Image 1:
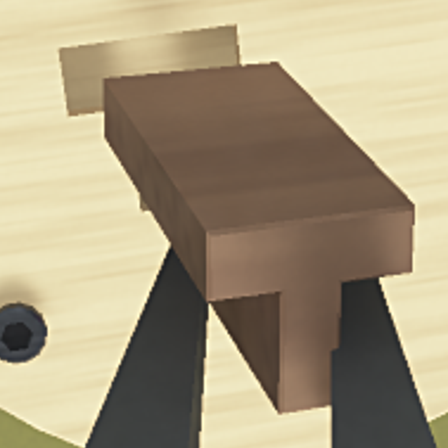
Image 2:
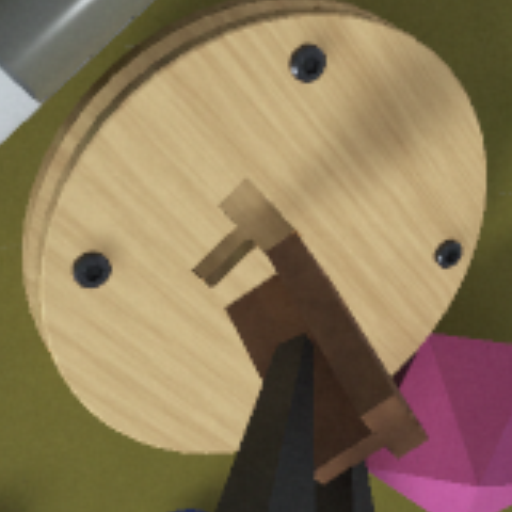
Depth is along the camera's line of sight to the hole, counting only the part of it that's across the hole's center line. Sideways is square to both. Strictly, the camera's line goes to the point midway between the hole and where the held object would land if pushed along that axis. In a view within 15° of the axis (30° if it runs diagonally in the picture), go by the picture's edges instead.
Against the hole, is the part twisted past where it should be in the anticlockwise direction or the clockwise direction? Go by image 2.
clockwise
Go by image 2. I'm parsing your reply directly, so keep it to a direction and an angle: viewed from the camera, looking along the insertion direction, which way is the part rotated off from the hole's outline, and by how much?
clockwise 5°
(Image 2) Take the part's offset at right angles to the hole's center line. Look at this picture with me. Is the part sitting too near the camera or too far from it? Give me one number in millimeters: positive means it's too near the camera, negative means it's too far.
-1.9 mm
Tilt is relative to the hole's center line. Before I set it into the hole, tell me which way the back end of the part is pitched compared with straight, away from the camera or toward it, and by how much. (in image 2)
Away from the camera by 9°
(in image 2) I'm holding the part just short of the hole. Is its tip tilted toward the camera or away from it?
Toward the camera.
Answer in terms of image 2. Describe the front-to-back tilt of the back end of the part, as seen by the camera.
Leaning away from the camera
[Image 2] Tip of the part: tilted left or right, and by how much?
Right by 9°
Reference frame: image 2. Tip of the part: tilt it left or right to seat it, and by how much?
Left by 9°
